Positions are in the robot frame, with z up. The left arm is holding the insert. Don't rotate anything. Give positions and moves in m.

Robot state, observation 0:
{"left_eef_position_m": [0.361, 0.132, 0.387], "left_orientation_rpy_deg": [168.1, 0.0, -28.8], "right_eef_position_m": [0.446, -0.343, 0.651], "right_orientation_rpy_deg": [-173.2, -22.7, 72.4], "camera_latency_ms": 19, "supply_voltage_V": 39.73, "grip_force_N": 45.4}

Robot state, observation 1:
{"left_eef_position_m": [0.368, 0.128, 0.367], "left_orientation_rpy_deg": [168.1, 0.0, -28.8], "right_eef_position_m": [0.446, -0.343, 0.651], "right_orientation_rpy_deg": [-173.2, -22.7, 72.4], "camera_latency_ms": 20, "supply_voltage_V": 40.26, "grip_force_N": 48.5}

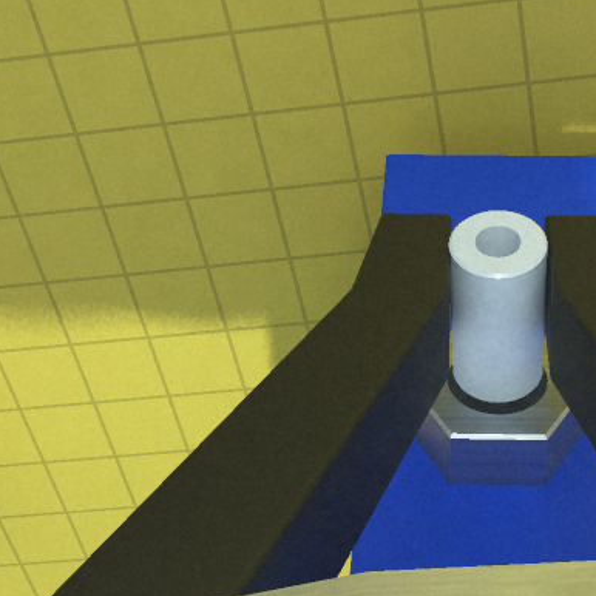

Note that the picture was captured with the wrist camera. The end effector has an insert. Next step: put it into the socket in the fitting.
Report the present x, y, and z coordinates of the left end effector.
[0.368, 0.128, 0.367]

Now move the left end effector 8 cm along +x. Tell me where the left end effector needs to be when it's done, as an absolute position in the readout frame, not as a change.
[0.448, 0.128, 0.367]

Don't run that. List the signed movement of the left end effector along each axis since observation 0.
[0.007, -0.004, -0.020]

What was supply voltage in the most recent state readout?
40.26 V
